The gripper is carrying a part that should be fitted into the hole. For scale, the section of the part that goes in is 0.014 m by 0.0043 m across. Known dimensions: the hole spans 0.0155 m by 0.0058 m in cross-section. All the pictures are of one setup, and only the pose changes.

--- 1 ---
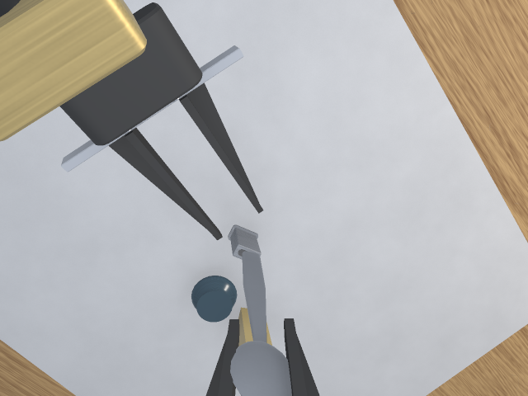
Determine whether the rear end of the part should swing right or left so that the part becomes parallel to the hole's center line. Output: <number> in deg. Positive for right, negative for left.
3

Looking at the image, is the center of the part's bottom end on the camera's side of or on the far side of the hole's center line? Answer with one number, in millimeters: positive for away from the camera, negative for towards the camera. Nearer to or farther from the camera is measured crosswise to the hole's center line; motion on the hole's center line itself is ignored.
-3.6

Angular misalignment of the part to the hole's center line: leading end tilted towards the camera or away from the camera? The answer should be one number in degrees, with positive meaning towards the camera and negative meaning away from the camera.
-6

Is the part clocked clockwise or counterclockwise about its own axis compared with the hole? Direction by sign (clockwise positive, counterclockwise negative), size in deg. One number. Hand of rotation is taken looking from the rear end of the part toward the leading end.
-12

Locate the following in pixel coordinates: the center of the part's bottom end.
(250, 253)

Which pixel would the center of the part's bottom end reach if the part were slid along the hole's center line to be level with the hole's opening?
(250, 249)

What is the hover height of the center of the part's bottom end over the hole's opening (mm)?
6.7

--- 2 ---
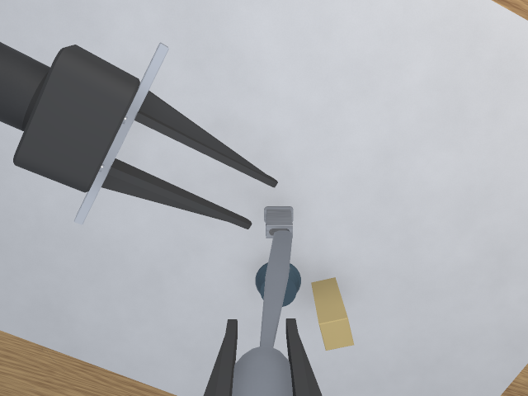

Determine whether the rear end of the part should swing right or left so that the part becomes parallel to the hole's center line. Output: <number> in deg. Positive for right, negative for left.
6

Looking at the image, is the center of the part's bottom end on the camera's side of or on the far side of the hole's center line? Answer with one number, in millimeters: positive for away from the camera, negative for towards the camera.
-0.1

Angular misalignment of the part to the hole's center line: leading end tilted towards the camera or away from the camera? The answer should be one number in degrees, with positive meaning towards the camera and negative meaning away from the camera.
3

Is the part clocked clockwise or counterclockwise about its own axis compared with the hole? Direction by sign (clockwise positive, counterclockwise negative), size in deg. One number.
1

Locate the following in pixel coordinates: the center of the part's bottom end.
(283, 232)

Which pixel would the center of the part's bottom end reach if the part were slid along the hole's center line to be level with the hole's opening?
(283, 231)

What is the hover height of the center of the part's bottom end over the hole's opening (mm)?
0.6

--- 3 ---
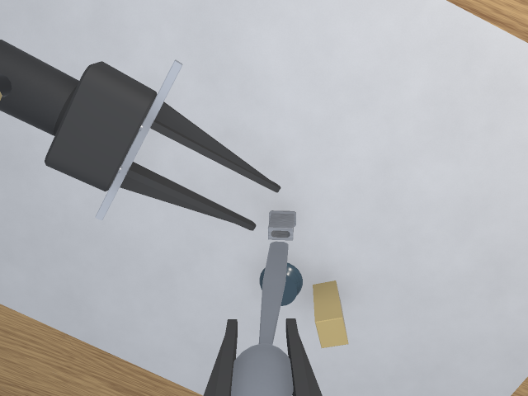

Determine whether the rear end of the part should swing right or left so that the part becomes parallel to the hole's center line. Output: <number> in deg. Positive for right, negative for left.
0

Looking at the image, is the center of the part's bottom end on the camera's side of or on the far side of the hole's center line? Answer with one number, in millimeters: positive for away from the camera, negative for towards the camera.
-0.5

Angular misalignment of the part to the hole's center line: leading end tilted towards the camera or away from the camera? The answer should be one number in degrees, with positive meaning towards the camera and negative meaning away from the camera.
0

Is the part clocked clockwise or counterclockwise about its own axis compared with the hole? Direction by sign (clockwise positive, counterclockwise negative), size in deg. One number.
0

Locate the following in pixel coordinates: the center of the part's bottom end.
(279, 243)

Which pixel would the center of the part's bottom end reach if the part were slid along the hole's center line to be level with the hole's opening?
(280, 233)

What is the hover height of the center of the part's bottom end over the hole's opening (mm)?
19.4

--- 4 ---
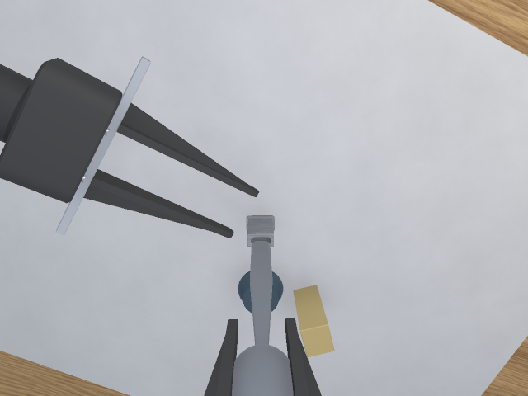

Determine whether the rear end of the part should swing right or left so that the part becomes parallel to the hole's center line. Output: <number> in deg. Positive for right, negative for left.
0

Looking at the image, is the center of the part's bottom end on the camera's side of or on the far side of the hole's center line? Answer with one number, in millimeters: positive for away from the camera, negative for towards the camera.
0.0

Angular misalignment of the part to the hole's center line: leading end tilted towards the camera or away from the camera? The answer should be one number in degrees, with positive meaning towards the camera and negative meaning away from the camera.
0

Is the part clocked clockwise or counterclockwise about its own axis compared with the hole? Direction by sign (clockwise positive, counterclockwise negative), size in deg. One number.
0

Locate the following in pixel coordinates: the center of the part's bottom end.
(260, 242)

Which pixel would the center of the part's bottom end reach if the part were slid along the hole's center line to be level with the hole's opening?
(260, 240)

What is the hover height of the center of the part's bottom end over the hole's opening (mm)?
3.2

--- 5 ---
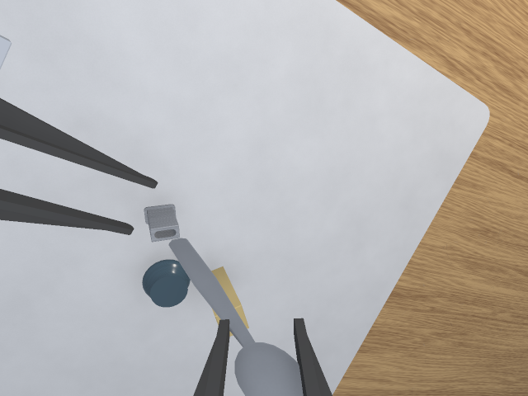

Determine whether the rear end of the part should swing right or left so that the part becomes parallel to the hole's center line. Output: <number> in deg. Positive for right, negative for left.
-8

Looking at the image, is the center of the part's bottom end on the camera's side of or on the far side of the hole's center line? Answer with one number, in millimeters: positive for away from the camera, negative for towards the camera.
3.8

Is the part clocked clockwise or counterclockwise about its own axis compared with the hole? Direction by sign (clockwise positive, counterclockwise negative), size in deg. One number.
0

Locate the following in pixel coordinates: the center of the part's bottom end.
(176, 240)

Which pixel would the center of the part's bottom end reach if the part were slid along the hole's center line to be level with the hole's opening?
(175, 235)

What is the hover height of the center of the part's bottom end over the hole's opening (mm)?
7.9

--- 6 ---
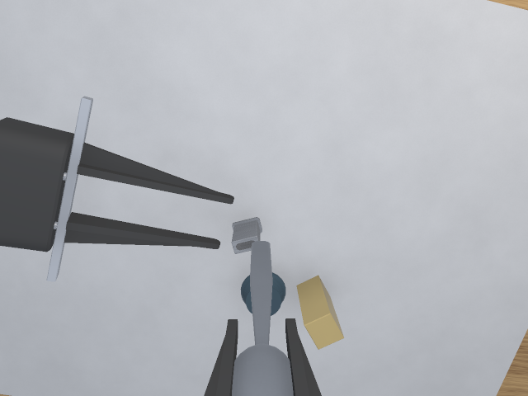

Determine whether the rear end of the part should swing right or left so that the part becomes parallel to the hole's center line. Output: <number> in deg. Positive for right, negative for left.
0

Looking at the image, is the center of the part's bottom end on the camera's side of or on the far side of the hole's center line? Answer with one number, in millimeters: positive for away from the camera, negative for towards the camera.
-3.9

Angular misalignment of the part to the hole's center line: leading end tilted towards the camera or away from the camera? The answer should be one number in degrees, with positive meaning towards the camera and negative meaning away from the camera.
0

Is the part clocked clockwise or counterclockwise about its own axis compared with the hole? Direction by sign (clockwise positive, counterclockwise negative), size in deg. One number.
13

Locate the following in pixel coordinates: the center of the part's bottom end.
(260, 242)

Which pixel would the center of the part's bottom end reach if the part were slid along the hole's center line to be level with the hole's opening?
(260, 241)

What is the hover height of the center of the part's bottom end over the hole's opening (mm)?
2.6
